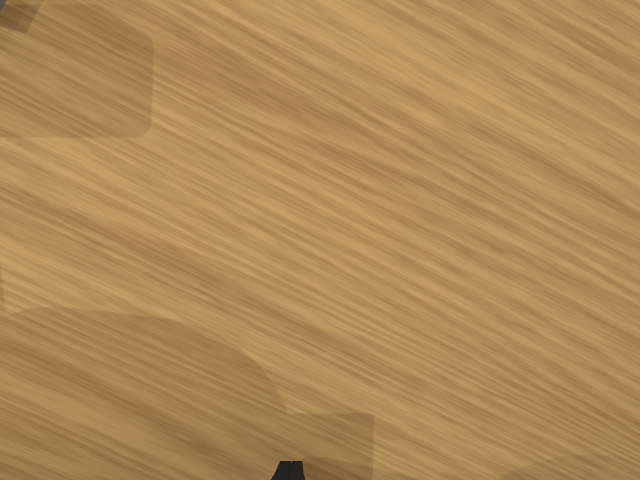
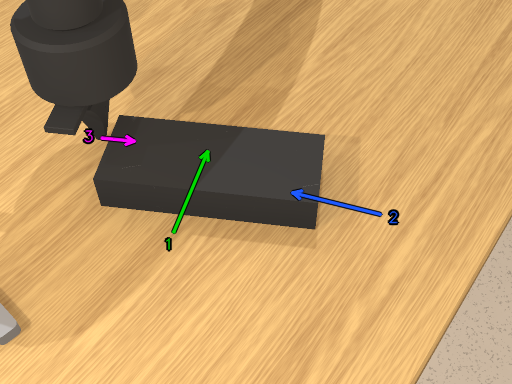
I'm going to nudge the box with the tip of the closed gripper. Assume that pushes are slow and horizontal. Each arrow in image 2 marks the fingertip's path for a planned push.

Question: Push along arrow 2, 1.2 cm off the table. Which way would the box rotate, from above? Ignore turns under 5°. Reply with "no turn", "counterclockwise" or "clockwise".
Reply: no turn
